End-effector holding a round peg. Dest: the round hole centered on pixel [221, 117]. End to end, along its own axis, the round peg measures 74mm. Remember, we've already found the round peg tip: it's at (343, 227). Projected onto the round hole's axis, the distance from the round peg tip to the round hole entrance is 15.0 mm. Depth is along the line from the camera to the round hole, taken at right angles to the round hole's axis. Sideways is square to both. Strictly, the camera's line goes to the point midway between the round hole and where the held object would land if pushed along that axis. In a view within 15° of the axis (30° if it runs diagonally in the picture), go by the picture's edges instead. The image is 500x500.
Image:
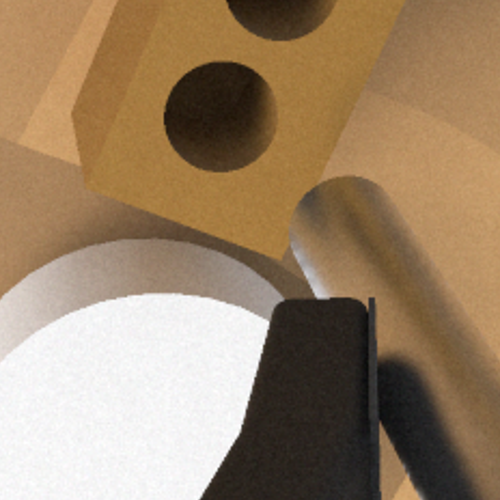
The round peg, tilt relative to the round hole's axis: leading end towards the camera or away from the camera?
Towards
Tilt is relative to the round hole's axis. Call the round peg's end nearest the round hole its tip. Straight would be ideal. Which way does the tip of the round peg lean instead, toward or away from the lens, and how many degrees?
Toward the lens, 5°
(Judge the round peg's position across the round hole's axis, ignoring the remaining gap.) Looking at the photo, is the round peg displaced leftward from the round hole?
No
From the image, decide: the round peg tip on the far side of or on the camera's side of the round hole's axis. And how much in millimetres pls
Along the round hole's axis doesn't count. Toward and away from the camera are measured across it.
Far side, 15.0 mm
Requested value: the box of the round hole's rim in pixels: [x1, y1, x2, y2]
[163, 61, 278, 172]
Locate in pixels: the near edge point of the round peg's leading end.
(320, 183)
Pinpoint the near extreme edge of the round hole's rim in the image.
(194, 68)
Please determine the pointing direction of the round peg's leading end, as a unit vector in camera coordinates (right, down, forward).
[-0.28, -0.51, 0.81]
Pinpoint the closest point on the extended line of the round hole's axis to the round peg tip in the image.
(239, 154)
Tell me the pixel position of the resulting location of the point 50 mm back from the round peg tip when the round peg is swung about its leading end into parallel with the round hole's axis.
(450, 411)
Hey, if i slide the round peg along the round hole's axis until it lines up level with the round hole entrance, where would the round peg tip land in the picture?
(319, 186)
